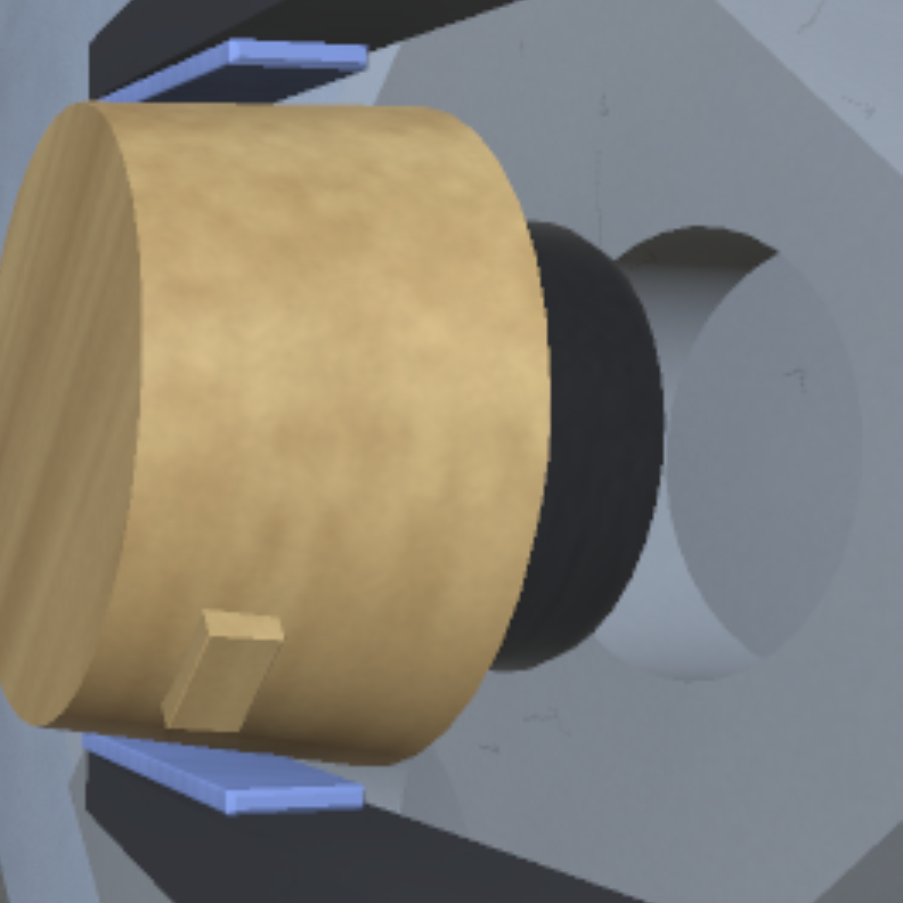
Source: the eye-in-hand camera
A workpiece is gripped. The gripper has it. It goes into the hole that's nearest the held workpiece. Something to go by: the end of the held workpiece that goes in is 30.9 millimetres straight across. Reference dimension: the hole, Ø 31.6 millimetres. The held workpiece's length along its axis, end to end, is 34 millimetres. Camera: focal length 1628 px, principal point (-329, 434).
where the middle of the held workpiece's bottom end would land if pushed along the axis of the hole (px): (675, 452)
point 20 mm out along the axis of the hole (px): (403, 444)
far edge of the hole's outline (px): (532, 448)
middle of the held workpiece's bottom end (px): (529, 447)
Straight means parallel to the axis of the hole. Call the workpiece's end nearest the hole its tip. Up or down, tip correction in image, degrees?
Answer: Up 2°
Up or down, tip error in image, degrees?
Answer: Down 2°
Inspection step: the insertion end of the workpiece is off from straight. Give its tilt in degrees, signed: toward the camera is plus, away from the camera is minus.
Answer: 5°
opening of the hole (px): (674, 453)
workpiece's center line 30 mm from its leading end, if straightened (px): (110, 433)
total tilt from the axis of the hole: 5 degrees
